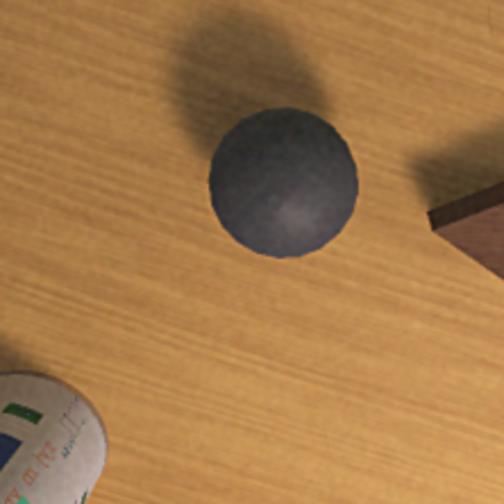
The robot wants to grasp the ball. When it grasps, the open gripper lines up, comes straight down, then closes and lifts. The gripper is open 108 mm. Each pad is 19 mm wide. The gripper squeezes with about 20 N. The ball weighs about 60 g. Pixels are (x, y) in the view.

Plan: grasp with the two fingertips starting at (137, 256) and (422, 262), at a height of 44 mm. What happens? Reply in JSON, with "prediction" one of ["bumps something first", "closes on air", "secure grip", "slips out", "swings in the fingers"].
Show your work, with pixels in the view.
Way in: clear.
The fingers overlap it by 8 mm from their tips.
They meet a corner or a slope.
That's too steep for friction to hold.
Answer: {"prediction": "slips out"}
